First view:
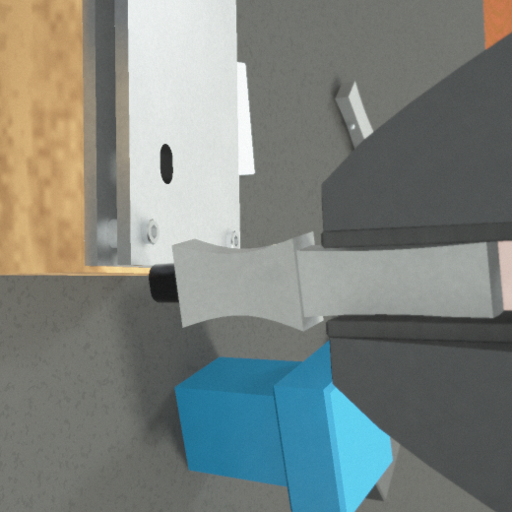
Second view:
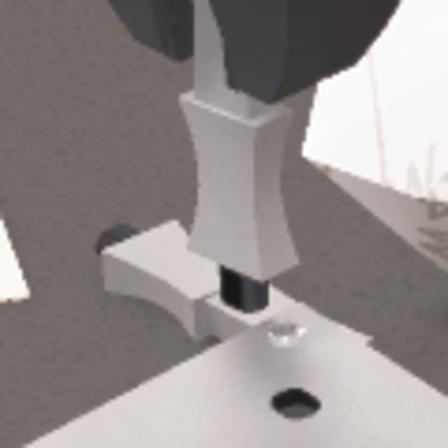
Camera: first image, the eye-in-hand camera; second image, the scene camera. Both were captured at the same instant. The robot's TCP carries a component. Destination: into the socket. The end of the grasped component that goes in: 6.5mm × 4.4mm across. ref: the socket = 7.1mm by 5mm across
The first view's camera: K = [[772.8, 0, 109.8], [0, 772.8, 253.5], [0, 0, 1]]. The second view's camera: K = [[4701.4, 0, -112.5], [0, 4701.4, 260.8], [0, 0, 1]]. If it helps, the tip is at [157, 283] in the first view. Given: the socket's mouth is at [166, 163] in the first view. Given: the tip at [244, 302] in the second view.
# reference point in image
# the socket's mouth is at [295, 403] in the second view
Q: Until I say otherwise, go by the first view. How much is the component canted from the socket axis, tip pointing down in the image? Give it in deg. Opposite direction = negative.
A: 1
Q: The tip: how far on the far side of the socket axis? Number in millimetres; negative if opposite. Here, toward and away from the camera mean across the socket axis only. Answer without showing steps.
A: -9
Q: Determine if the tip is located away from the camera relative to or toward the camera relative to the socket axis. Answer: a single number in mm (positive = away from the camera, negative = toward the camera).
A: -9
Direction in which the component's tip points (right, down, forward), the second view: [0.07, 0.89, 0.45]
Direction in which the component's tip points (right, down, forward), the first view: [-0.76, 0.04, 0.65]
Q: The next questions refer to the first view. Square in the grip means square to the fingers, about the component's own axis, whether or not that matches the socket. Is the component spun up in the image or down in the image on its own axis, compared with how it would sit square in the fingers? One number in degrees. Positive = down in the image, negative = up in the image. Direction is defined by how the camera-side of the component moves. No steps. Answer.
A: 6
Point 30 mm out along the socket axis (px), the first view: [340, 146]
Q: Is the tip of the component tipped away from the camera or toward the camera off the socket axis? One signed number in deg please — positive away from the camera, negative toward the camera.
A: 9
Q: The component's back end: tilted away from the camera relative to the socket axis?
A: No
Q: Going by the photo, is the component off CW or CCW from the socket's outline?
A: It's off 11° CCW.
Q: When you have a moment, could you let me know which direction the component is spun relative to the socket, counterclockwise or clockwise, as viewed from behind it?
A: Counterclockwise
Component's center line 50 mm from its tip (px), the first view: [483, 277]
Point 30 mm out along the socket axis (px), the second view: [250, 190]
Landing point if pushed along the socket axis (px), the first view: [148, 283]
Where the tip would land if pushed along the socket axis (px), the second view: [247, 313]
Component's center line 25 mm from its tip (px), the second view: [236, 117]
